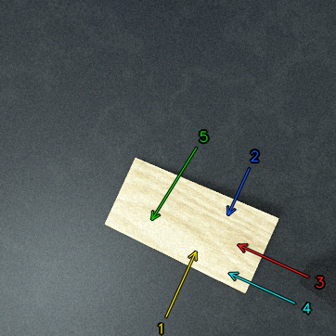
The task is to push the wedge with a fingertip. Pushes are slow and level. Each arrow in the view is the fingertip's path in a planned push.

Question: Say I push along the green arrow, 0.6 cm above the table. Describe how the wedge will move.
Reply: It slides, and turns counterclockwise by about 35° (seen from above).

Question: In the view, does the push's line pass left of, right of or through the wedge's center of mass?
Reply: Left of it

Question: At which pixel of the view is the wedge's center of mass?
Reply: (204, 229)

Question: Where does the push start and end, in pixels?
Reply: From (196, 147) to (152, 219)
